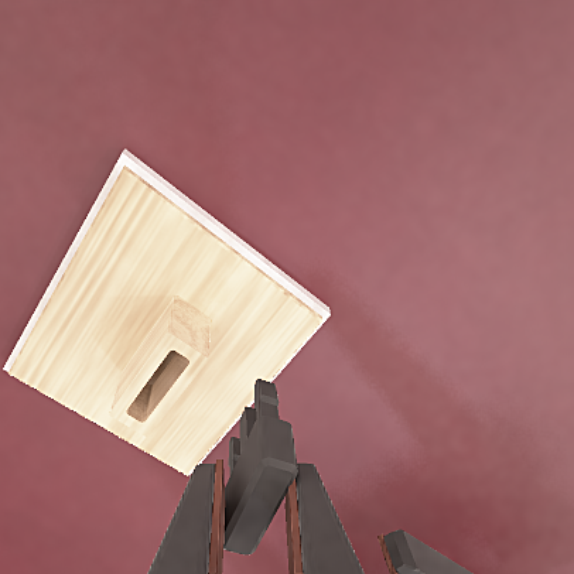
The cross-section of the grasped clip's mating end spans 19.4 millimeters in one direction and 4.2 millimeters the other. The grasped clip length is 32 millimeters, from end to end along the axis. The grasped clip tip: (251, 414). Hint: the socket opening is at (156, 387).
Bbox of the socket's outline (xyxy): [124, 348, 191, 423]
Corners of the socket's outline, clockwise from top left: (171, 348), (191, 361), (143, 423), (124, 412)
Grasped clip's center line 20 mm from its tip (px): (254, 471)
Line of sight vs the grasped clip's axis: 33 degrees
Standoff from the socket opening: 8 mm
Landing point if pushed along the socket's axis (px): (251, 394)
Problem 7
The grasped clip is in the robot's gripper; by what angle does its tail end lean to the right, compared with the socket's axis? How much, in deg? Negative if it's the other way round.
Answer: 2
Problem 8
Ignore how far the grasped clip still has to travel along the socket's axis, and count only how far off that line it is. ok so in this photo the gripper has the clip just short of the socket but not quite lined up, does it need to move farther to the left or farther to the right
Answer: farther to the left
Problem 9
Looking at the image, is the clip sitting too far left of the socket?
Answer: No
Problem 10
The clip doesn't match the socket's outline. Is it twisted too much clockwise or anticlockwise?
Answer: anticlockwise
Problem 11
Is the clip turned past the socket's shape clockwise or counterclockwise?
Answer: counterclockwise
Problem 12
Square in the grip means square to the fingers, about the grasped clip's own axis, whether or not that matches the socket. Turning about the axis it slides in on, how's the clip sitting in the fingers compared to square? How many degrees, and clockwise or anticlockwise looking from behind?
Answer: 22 degrees clockwise
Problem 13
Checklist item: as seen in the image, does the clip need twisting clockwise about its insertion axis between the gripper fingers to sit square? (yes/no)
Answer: No
